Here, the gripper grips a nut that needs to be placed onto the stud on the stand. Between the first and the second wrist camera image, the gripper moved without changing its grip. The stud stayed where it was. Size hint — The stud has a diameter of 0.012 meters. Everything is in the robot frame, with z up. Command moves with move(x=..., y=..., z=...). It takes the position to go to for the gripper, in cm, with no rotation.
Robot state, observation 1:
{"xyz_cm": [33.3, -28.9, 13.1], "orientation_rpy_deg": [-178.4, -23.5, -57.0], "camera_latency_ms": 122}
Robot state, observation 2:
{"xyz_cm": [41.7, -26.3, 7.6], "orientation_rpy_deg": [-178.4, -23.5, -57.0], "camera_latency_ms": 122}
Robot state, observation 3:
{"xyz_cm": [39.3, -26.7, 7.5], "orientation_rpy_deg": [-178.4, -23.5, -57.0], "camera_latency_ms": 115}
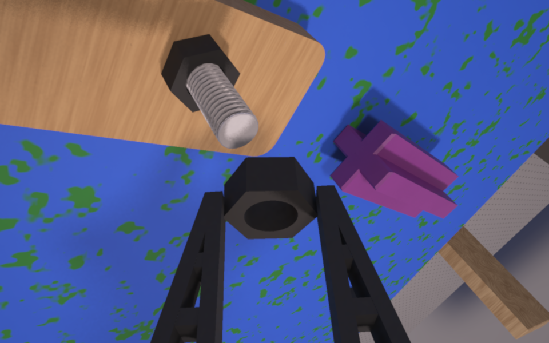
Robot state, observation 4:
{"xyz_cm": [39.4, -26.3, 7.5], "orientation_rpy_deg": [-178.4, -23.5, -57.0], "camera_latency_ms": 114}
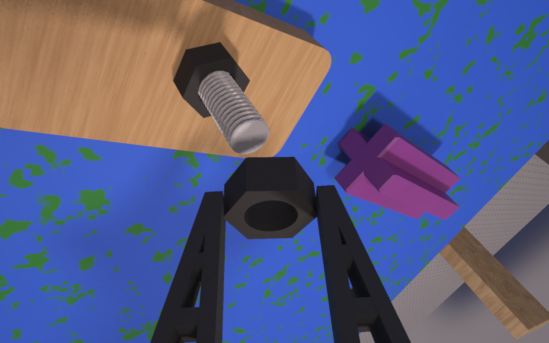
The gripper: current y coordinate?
-26.3

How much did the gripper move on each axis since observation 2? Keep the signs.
[-2.3, 0.0, -0.1]
